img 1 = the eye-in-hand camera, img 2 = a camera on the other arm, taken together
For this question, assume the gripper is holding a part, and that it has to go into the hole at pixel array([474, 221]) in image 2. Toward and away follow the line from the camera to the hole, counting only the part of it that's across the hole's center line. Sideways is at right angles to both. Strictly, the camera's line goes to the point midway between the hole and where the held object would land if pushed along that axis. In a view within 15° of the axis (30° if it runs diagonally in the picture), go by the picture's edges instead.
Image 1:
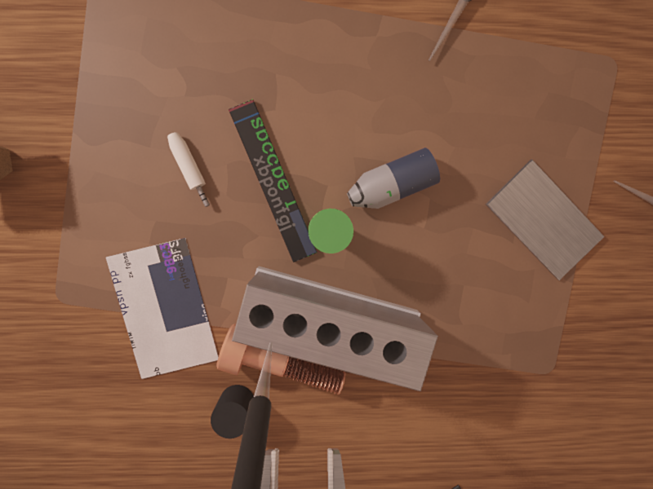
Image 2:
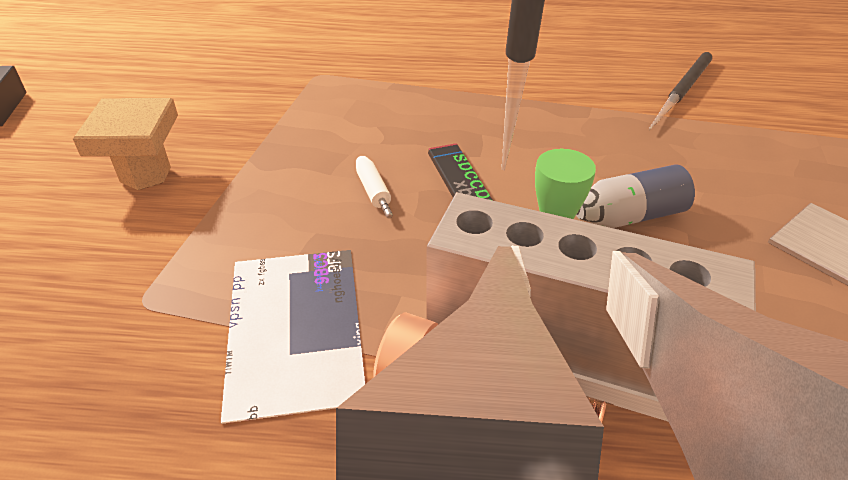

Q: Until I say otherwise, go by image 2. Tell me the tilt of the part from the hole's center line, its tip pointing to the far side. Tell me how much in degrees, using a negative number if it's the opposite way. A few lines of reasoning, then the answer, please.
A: If it were straight, the part would be seen about 54° from end-on
It's seen about 44° from end-on
Its back end leans 54 - 44 = 10° to the near side, so its tip points to the far side
Answer: +10
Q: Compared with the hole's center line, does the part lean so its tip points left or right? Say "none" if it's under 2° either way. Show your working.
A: Tip at (503, 169)
50 mm back along its center line: (522, 40)
If it were straight, that would be at (518, 22)
The difference has a component of 4.5 px right
At about 3.7 px/mm, that's 4.5 / 3.7 = 1.2 mm
Its back end leans asin(1.2 / 50) = 1° that way, so its tip points left
Answer: none
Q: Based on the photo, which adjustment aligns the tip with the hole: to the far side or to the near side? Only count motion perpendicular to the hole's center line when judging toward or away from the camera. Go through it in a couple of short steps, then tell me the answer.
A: Image 2: tip at (503, 169), hole at (474, 221)
Image 1: tip at (270, 342), hole at (261, 316)
Let g be the gap along the axis, d the offset away from image 2's camera, and s the offset to the right in image 2
s ≈ 8.3 mm
In image 2 it looks 18.1 mm out along the axis: 0.76 g + 0.65 d - 0.02 s = 18.1
In image 1 it looks 9.2 mm out along the axis: 0.28 g - 0.88 d - 0.39 s = 9.2
Solving: g = 28.4 mm, d = -5.1 mm
Answer: Far side
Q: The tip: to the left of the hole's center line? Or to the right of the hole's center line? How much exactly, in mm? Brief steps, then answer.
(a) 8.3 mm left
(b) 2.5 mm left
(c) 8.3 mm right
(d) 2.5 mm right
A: Tip at (503, 169), hole at (474, 221)
Gap along the axis ≈ 28.3 mm
Pushed straight in, it lands at (496, 233)
Its miss has a component of 22.9 px right
Scale that way ≈ 2.76 px/mm
Offset = 22.9 / 2.76 = 8.3 mm
Answer: c
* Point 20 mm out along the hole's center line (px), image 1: (256, 326)
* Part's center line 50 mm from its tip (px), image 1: (259, 412)
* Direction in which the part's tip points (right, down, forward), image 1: [-0.04, -0.27, 0.96]
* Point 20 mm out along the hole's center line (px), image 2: (477, 178)
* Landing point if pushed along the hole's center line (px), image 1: (276, 326)
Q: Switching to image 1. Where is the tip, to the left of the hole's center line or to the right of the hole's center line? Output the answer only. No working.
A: Right
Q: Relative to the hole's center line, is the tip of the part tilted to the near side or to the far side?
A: Near side
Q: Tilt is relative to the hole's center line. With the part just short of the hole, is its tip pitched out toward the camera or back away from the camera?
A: Out toward the camera
